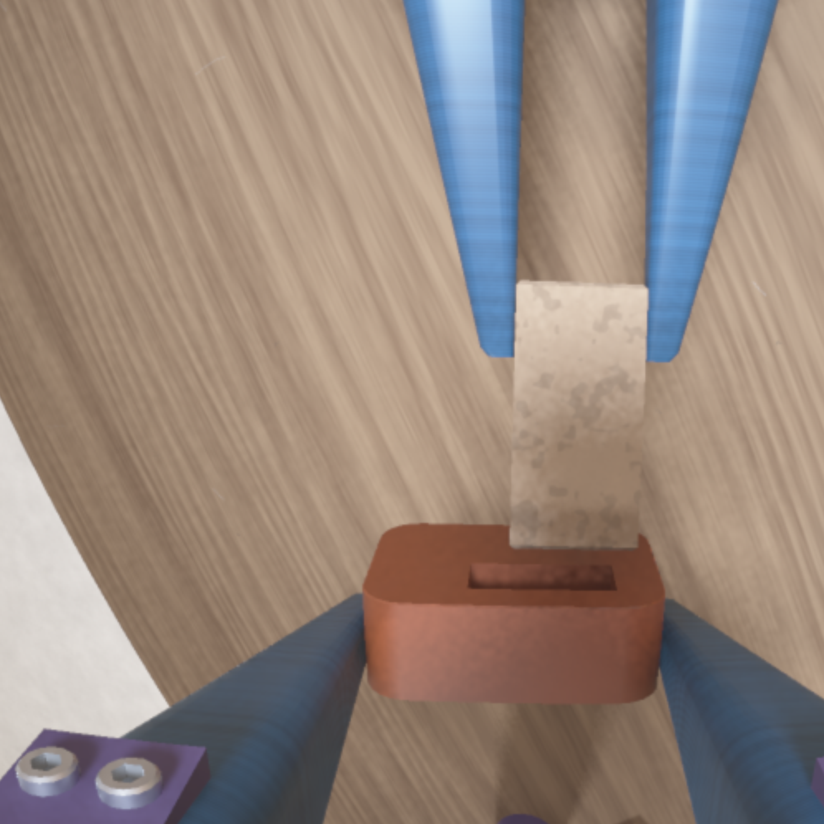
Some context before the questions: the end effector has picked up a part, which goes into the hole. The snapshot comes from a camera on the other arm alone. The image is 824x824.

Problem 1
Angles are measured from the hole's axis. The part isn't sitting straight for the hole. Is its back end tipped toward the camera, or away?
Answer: Away
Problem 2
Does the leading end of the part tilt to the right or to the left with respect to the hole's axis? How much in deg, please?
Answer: 0.1° left
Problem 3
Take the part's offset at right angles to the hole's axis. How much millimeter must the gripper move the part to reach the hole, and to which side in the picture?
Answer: 4.4 mm to the left
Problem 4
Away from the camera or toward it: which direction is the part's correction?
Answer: Toward the camera.
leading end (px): (572, 545)
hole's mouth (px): (541, 576)
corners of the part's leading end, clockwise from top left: (513, 540), (628, 542), (632, 550), (513, 548)
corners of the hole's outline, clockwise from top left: (470, 563), (611, 565), (617, 590), (467, 588)
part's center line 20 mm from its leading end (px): (577, 413)
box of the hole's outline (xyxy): [467, 563, 617, 590]
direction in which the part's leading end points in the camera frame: [-0.03, 0.99, 0.10]
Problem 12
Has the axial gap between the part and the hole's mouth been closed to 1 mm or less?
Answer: no
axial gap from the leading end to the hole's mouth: 4.6 mm
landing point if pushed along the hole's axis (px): (571, 573)
